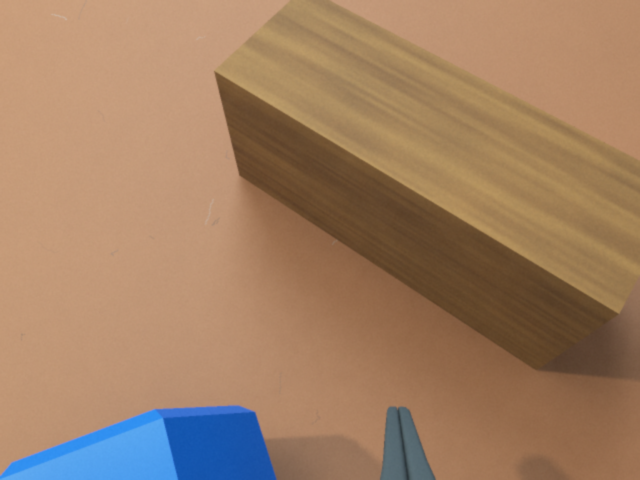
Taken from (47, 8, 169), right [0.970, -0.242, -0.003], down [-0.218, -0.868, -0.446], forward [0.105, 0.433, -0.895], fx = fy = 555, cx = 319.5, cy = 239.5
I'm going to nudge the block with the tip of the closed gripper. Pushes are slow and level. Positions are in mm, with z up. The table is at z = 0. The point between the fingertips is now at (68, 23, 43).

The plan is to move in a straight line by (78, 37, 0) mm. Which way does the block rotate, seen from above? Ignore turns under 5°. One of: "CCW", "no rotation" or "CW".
CCW

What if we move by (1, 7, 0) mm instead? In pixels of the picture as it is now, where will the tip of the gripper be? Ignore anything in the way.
(393, 381)

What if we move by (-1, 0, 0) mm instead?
(394, 416)

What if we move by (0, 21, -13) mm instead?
(365, 341)

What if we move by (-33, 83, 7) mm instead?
(188, 128)

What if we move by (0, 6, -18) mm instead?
(380, 403)
